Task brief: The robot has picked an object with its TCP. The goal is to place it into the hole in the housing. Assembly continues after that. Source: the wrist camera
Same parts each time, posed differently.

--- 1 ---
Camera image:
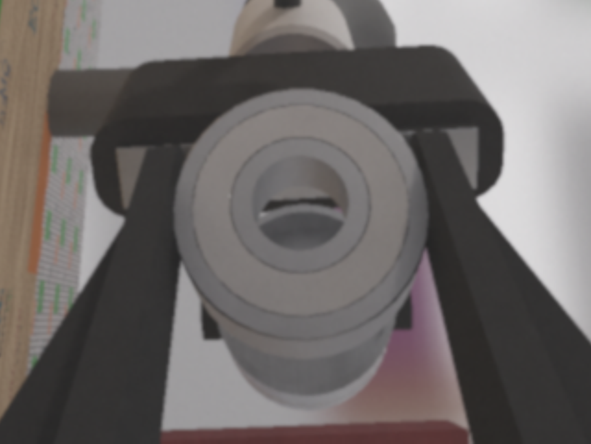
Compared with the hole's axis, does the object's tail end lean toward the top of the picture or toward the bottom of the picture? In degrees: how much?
0°
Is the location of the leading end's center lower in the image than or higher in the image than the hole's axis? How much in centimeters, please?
Lower, 0.6 cm
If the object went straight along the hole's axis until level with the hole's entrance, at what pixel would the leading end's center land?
[307, 320]
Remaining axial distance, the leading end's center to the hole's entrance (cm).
Unclear from nearly end-on: probably 4.9 to 6.7 cm. A side view would settle it.

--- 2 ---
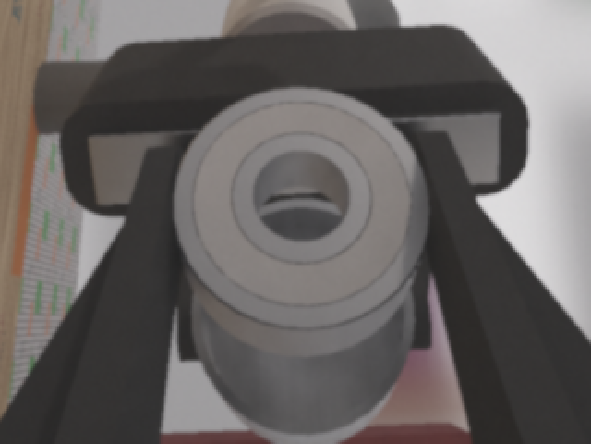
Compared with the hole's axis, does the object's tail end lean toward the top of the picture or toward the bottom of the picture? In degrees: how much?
Up, 4°
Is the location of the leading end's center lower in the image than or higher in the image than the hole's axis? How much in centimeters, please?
Higher, 0.4 cm
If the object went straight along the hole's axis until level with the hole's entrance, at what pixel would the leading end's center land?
[303, 283]
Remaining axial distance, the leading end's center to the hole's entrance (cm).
Unclear from nearly end-on: probably 2.2 to 3.7 cm. A side view would settle it.

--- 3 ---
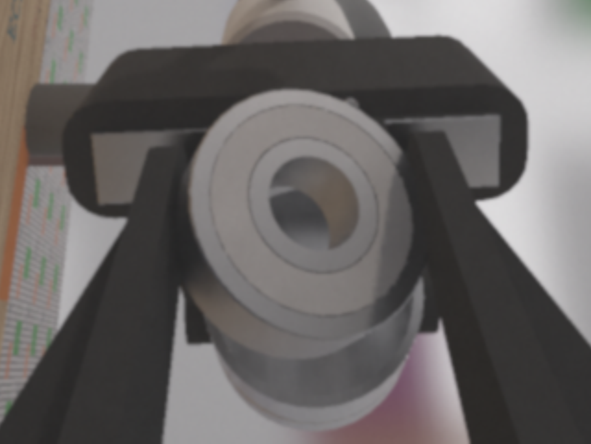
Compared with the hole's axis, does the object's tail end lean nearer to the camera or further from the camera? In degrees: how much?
Nearer, 2°
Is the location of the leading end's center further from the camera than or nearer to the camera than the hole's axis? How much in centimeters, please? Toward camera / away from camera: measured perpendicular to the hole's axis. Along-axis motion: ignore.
Nearer, 0.1 cm
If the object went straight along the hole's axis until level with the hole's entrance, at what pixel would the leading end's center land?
[290, 288]
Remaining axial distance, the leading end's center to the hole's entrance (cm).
2.8 cm

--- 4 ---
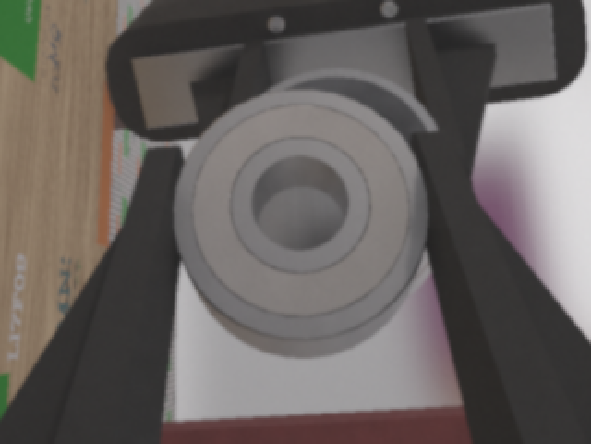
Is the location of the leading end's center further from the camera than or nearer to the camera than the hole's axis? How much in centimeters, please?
Nearer, 1.3 cm
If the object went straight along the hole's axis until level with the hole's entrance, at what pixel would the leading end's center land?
[311, 250]
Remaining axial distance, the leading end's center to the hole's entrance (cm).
1.1 cm

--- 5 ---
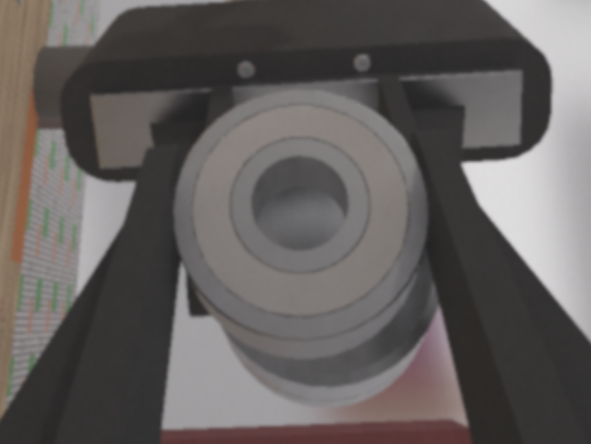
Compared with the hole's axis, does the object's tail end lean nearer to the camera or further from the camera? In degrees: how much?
0°
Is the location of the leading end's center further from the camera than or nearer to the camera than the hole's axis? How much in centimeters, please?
Nearer, 0.1 cm
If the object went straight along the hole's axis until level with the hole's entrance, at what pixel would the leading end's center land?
[303, 256]
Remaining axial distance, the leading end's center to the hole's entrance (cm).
1.4 cm

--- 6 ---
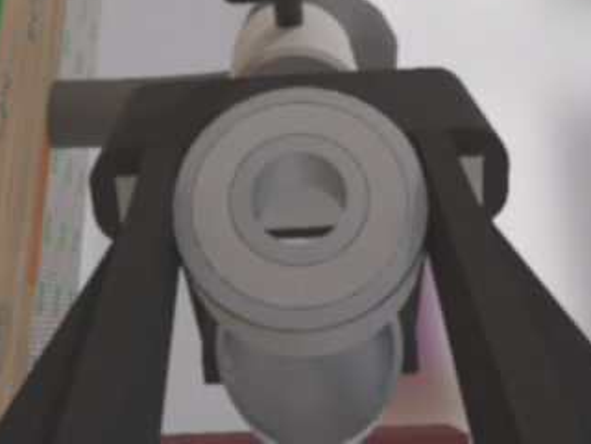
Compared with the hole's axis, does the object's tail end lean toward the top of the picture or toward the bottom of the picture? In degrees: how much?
Up, 3°
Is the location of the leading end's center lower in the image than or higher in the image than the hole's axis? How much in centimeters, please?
Higher, 0.3 cm
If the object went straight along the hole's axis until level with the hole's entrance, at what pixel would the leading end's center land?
[308, 323]
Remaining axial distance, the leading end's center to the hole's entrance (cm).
Unclear from nearly end-on: probably 5.2 to 7 cm. A side view would settle it.
